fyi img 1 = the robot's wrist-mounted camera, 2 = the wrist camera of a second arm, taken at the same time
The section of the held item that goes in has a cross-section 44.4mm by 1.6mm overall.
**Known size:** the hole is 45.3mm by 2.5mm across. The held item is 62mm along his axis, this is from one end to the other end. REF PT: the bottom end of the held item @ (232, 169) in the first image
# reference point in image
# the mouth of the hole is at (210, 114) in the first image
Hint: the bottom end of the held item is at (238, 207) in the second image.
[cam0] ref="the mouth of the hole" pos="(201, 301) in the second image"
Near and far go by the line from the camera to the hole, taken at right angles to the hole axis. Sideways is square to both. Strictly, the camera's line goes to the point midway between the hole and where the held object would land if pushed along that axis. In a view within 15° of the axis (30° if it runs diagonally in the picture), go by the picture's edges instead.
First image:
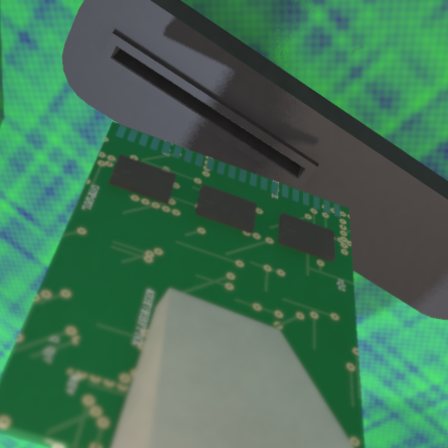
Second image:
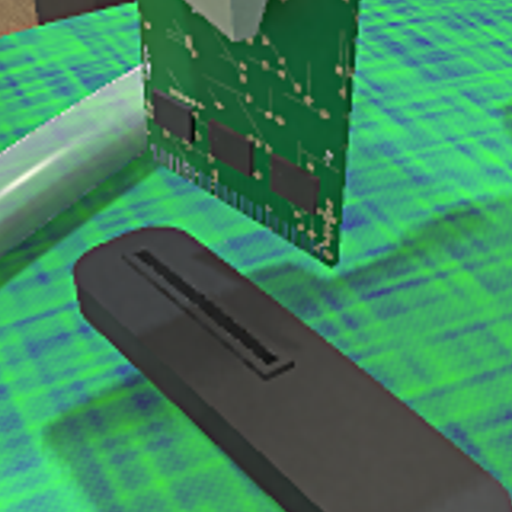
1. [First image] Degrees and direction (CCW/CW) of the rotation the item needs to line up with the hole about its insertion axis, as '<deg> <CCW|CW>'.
10 CW
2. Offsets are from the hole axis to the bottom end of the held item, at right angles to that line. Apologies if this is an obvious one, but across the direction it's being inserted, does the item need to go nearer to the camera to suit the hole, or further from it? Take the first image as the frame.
further
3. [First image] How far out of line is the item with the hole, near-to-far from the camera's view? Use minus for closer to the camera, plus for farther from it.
-4 mm
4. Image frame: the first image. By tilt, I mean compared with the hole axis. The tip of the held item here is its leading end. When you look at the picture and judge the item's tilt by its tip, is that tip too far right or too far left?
The tip is too far left.
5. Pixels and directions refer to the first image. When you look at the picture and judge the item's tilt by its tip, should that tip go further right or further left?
The tip should go further right.
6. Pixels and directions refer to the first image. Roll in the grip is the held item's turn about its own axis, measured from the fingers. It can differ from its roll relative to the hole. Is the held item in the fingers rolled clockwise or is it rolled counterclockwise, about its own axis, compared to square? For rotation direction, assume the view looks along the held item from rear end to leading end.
counterclockwise
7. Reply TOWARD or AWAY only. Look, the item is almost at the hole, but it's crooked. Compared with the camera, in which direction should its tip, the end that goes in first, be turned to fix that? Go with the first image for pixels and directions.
AWAY
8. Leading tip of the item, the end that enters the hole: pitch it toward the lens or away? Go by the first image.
Away
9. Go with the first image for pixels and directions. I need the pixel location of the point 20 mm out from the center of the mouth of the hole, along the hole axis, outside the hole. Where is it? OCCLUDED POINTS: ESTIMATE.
(188, 158)
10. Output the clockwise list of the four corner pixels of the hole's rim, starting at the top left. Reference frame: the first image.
(116, 47), (304, 169), (297, 177), (111, 57)
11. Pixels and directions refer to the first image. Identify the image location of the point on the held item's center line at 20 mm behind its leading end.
(221, 240)
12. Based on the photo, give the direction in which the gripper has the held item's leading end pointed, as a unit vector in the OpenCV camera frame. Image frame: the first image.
[0.12, -0.69, 0.71]
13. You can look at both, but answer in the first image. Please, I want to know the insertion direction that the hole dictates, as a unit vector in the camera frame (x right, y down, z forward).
[0.21, -0.62, 0.76]
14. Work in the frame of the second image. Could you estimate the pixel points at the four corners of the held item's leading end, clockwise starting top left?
(149, 158), (156, 154), (336, 264), (330, 268)
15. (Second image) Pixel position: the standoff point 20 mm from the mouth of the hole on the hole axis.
(193, 213)
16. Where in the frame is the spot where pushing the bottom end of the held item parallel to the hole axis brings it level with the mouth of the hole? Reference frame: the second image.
(244, 310)
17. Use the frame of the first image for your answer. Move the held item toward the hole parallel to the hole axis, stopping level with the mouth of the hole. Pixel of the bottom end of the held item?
(252, 116)
